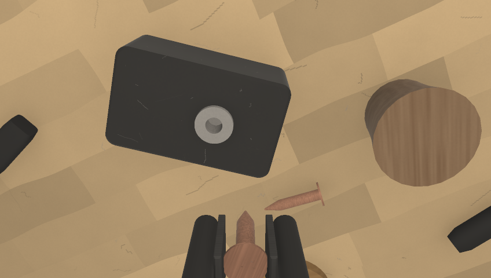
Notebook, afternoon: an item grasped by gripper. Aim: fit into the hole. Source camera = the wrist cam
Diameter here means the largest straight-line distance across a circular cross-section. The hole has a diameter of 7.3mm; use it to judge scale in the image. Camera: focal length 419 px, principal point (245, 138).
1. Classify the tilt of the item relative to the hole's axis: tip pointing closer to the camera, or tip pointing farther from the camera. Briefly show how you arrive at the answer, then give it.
If it were straight, the item would be seen about 31° from end-on
It's seen about 27° from end-on
Its back end leans 31 - 27 = 4° closer to the camera, so its tip points farther from the camera
=> Farther
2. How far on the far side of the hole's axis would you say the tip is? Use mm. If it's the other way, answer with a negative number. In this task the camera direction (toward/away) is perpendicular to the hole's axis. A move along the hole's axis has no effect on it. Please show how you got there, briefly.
Tip at (245, 211), hole at (213, 125)
Gap along the axis ≈ 39.9 mm
Pushed straight in, it lands at (247, 163)
Its miss has a component of 32.8 px farther from the camera
Scale that way ≈ 2.14 px/mm
Offset = 32.8 / 2.14 = 15.3 mm
=> 15.3
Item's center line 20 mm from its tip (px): (245, 242)
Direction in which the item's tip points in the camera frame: [0.00, -0.30, 0.95]
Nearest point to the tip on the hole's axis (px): (202, 165)
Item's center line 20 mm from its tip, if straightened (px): (244, 246)
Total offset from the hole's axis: 22.6 mm
